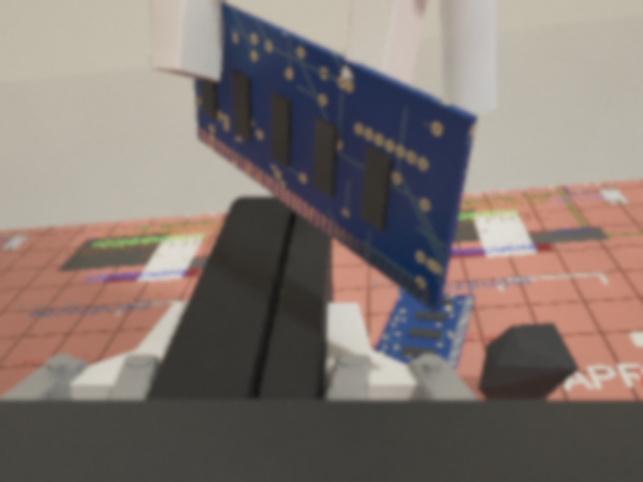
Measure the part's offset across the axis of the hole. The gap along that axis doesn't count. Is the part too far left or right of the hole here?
right
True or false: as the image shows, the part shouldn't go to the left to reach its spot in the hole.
False
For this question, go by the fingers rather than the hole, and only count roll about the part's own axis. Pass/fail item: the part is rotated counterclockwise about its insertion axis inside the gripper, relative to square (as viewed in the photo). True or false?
False
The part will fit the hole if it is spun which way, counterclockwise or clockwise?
clockwise
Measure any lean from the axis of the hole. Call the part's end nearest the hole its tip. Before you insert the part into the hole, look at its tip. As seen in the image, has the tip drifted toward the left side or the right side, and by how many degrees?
The left side, 3 degrees
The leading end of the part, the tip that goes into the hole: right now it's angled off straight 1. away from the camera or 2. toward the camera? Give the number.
1
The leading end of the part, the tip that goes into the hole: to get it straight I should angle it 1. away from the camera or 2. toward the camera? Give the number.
2
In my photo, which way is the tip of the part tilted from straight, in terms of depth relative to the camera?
Away from the camera
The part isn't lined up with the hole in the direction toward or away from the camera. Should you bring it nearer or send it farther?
Nearer
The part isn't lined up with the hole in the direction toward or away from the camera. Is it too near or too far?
Too far
